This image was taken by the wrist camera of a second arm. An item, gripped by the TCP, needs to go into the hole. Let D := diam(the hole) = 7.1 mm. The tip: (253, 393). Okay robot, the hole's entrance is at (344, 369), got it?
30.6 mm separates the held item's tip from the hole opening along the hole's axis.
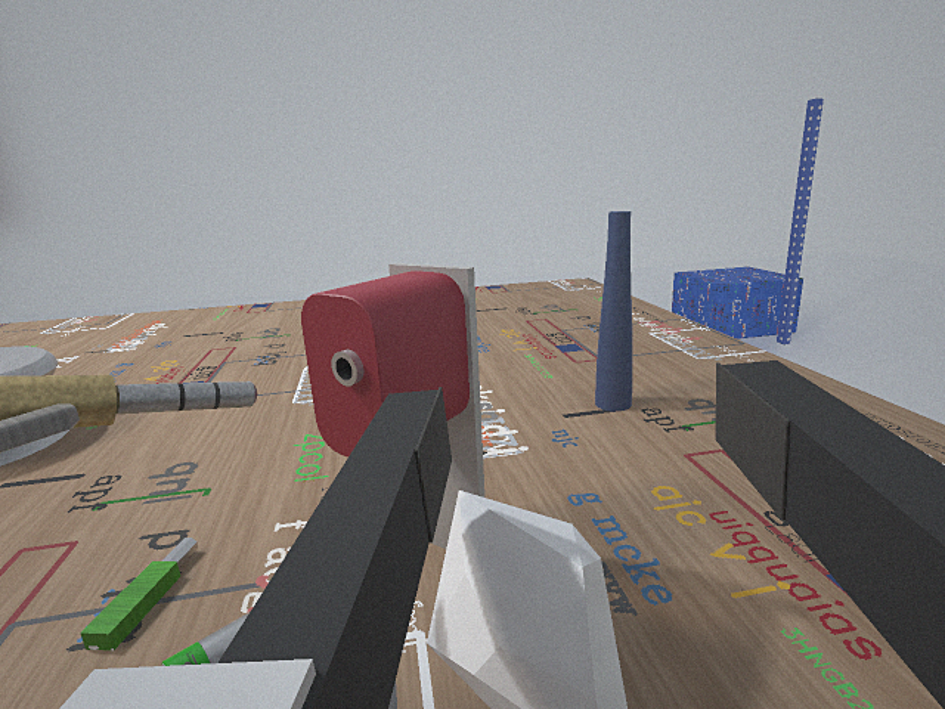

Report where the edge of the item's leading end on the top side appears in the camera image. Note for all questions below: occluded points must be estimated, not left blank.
(253, 385)
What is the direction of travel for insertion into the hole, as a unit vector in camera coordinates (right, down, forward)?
[0.55, -0.28, 0.78]
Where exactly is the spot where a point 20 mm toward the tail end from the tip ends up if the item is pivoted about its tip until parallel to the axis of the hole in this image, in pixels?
(174, 423)
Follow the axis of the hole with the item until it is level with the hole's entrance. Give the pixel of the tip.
(345, 359)
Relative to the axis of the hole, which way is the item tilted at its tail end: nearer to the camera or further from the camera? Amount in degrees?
7 degrees further
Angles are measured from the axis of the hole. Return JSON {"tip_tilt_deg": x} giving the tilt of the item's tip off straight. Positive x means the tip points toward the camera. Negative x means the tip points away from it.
{"tip_tilt_deg": 7}
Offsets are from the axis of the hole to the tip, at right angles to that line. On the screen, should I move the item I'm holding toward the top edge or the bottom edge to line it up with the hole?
bottom
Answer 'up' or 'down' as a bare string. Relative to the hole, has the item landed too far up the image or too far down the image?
up
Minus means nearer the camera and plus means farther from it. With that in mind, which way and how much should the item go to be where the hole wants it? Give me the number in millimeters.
+2.2 mm
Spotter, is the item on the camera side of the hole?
Yes
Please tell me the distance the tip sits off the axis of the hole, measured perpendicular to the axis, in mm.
3.2
